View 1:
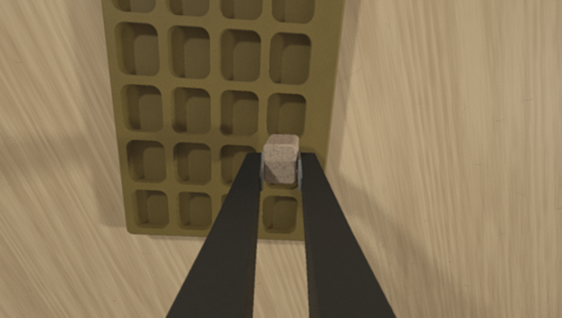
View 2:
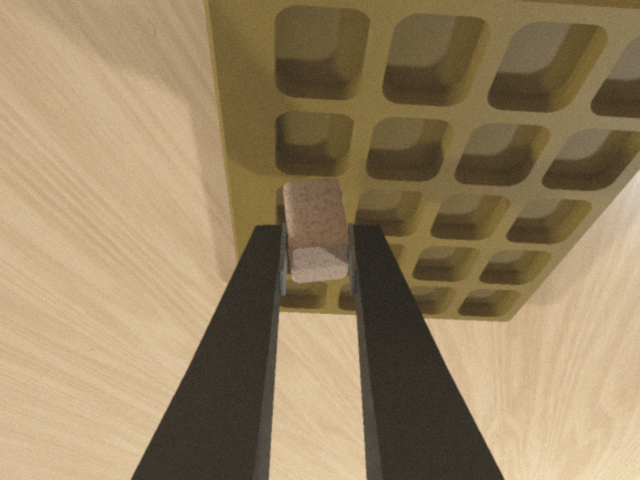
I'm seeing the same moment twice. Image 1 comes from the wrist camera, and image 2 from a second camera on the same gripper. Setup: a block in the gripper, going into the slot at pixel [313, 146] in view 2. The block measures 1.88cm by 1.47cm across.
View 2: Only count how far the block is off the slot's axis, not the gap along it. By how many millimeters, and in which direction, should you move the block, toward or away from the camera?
12.1 mm toward the camera

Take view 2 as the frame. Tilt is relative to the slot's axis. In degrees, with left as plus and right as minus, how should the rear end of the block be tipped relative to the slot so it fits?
+8°

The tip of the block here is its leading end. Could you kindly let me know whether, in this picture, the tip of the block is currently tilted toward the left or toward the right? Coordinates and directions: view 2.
The tip is tilted toward the left.

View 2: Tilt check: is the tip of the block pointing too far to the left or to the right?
left

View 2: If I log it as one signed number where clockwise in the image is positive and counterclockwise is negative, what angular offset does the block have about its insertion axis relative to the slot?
-4°
